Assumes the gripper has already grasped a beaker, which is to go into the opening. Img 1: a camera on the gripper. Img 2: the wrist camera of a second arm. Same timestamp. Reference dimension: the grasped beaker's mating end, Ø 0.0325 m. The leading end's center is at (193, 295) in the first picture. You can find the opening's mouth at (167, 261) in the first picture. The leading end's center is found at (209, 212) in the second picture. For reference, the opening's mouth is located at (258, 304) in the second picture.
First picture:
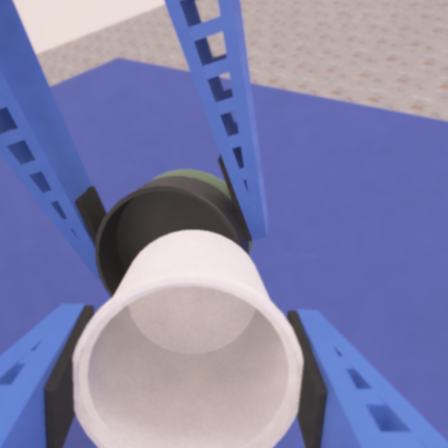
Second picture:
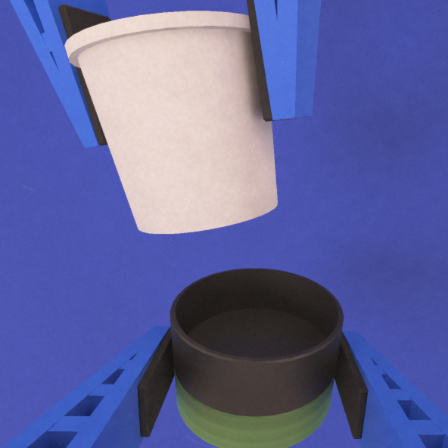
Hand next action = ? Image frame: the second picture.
Swing the beaker's rear end 11° right and 5° towards the camera, pivoting on its leading end. Shift the beaker 12.1 mm right and 4.2 mm towards the camera. Then slide it straight in.
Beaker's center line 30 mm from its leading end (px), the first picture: (190, 368)
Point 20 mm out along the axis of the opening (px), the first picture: (144, 289)
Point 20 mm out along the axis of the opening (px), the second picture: (261, 231)
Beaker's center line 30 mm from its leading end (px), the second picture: (180, 71)
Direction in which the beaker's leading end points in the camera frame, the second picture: [0.13, 0.93, 0.35]
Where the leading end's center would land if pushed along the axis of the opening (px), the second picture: (211, 296)
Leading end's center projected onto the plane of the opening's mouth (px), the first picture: (211, 261)
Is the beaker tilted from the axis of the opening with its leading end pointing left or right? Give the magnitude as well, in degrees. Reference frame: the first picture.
Left, 12°
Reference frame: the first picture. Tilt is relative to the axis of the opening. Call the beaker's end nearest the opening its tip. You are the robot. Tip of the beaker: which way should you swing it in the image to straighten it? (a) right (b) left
a
